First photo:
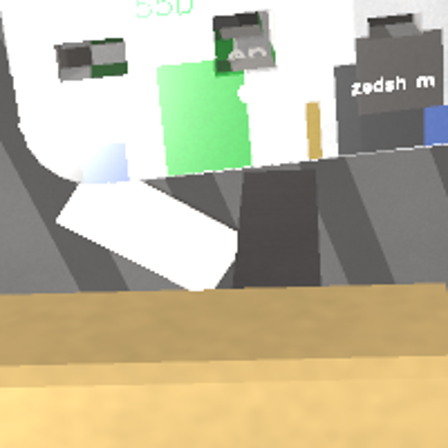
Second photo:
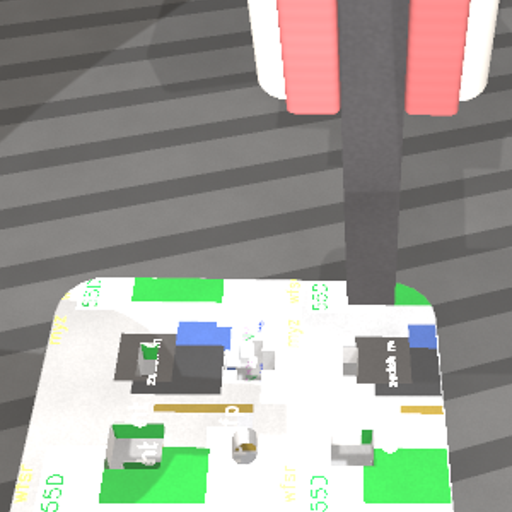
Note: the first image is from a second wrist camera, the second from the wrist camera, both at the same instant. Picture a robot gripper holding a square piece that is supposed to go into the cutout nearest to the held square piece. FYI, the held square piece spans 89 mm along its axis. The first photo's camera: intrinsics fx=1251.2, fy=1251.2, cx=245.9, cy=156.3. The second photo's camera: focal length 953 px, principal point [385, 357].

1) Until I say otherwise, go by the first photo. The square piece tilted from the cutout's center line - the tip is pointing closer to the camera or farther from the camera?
farther
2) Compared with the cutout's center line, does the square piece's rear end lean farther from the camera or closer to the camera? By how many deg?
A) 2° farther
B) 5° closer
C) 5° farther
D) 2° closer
B
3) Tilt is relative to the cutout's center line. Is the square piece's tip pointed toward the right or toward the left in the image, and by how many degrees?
Toward the right, 7°
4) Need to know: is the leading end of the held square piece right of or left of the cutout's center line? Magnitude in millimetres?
left, 2.8 mm
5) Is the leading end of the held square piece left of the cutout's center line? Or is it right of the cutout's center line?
left
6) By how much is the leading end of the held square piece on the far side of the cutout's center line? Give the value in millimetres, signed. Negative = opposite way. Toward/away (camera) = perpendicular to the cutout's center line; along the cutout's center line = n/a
0.5
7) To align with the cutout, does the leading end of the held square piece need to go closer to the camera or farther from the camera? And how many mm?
closer, 0.5 mm
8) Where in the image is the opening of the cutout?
[244, 42]
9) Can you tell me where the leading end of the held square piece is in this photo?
[280, 202]
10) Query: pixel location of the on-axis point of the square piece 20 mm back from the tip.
[279, 266]
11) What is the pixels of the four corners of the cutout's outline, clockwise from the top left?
[212, 17], [272, 10], [276, 67], [217, 74]
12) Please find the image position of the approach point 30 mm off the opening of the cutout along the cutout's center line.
[265, 99]
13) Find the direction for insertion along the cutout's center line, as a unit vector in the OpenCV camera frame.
[-0.11, -0.40, 0.91]
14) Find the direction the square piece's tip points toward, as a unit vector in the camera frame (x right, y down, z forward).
[0.03, -0.36, 0.93]
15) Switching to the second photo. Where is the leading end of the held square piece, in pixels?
[371, 286]
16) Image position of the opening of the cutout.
[352, 446]
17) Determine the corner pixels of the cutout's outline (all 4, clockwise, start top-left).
[331, 428], [372, 428], [374, 464], [331, 464]
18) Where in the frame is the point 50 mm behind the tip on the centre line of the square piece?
[372, 116]
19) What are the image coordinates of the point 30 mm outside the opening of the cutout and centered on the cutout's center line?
[357, 379]
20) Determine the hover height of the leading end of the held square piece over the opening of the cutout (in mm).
66.4 mm
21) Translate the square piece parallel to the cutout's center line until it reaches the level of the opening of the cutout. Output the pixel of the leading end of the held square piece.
[356, 454]
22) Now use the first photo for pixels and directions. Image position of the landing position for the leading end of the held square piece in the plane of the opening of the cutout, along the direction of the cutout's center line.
[231, 49]
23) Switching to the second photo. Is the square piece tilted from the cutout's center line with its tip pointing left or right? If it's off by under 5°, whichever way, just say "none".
none
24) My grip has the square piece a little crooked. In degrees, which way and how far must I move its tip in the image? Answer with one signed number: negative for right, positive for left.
2°
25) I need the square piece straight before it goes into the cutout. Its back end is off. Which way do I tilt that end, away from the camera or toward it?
Away from the camera.
